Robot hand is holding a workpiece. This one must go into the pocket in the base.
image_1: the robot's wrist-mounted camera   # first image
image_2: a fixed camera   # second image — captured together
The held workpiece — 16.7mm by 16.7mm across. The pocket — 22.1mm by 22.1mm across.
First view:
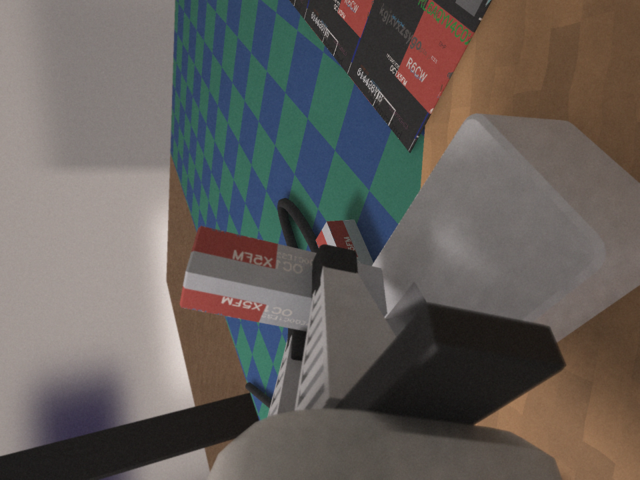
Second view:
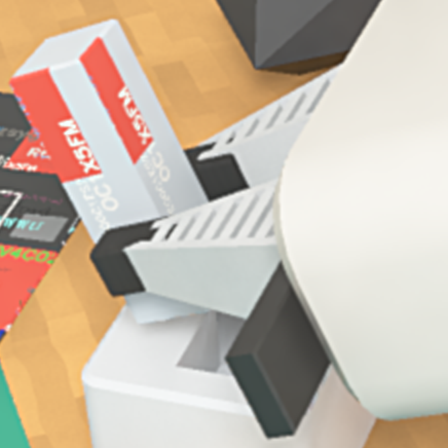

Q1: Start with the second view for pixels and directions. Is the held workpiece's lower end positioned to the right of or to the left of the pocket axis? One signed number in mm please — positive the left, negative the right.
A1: 10
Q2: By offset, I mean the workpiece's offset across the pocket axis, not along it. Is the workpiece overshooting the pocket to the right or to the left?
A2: left
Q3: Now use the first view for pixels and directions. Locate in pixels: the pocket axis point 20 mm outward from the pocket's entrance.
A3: (360,344)
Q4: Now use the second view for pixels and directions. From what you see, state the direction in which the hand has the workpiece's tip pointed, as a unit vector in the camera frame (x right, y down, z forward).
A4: [0.42, 0.81, 0.41]
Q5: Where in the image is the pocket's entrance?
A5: (246,341)
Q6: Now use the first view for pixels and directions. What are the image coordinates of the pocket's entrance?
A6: (415,331)
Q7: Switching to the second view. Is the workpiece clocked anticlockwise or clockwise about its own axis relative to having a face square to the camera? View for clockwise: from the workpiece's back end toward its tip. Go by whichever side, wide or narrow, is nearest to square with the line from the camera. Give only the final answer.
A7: Clockwise
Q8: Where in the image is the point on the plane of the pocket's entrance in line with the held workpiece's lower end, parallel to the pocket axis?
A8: (194,333)
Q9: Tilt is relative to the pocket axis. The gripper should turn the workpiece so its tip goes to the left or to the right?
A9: So the tip goes to the left.
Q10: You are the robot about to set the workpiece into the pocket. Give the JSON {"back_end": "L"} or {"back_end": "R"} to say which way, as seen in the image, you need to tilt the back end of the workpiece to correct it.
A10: {"back_end": "R"}
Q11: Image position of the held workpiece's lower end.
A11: (190,295)
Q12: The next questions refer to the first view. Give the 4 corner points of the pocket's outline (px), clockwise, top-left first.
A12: (414,281), (452,346), (415,380), (384,319)
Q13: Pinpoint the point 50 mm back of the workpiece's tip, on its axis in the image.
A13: (212,271)
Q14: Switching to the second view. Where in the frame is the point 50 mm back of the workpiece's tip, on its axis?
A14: (77,79)
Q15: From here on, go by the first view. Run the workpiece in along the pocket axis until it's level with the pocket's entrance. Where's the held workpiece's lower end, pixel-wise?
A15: (398,301)
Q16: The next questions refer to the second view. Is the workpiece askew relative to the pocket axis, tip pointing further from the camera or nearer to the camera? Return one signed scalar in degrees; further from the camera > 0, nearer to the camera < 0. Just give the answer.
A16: -11
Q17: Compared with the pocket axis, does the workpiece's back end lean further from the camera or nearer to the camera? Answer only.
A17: Further
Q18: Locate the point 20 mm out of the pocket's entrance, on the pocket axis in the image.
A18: (239,260)
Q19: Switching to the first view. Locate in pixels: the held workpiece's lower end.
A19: (373,305)
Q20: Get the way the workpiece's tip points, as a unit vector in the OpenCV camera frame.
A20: [0.94, 0.23, 0.23]
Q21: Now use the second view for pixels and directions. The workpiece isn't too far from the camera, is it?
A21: Yes, it is.
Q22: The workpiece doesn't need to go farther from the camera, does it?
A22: No, it doesn't.
